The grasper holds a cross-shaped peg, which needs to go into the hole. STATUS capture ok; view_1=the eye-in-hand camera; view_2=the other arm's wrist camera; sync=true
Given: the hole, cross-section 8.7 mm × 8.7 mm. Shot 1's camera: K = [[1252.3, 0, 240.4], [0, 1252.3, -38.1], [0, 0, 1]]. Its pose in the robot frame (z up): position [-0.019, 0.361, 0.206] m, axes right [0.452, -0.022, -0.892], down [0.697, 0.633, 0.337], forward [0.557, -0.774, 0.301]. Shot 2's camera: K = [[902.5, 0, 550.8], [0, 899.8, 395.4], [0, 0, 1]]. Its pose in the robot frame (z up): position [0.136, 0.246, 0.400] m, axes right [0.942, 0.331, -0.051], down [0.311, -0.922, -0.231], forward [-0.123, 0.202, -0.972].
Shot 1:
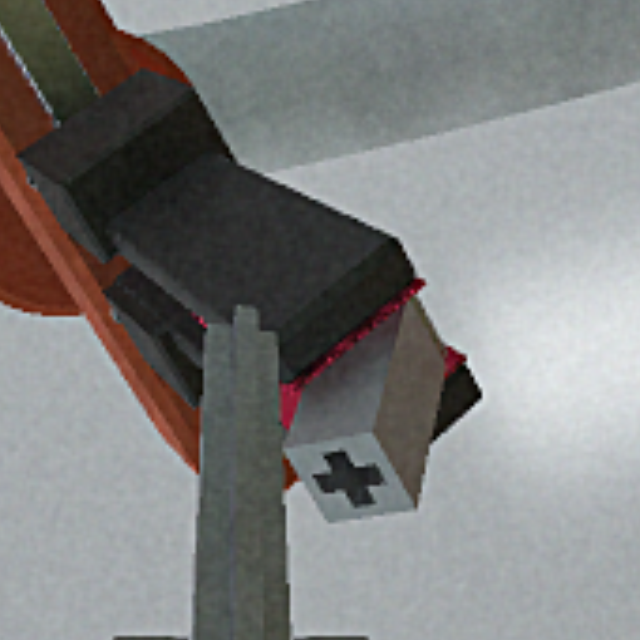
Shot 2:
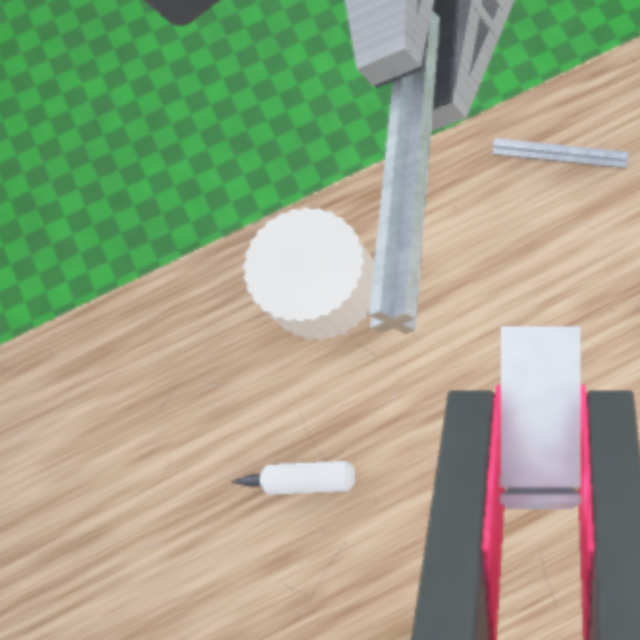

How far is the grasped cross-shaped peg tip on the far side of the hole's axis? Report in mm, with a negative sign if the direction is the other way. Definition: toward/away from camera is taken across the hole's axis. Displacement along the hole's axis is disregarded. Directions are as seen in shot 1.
-16.5
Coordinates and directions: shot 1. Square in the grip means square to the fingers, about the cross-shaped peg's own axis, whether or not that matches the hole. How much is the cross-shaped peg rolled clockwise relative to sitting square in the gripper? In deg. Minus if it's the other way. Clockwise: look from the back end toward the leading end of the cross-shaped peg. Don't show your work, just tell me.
9
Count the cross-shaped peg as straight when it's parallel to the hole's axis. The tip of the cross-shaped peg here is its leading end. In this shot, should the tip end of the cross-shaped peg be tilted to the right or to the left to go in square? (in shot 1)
It should be tilted to the right.
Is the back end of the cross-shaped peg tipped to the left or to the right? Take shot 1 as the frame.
right
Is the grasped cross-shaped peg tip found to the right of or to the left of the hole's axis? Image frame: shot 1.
left
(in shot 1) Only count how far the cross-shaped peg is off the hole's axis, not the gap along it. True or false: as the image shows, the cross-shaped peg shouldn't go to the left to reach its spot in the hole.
True
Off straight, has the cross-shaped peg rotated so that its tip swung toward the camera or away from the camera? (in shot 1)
Away from the camera
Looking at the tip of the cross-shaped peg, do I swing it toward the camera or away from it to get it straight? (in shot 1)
Toward
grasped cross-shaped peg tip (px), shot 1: (240, 336)
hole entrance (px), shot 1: (349, 479)
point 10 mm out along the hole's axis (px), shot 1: (330, 547)
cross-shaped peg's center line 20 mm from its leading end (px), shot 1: (240, 453)
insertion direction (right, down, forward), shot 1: [0.28, -0.41, 0.87]
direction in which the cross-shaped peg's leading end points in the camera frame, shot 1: [0.00, -0.29, 0.96]
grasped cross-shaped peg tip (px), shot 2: (392, 323)
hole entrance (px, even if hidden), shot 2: (541, 333)
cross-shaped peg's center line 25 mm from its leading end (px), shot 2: (404, 195)
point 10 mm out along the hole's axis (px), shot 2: (541, 273)
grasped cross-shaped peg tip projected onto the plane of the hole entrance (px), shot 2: (392, 331)
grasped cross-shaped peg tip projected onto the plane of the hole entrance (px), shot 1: (244, 328)
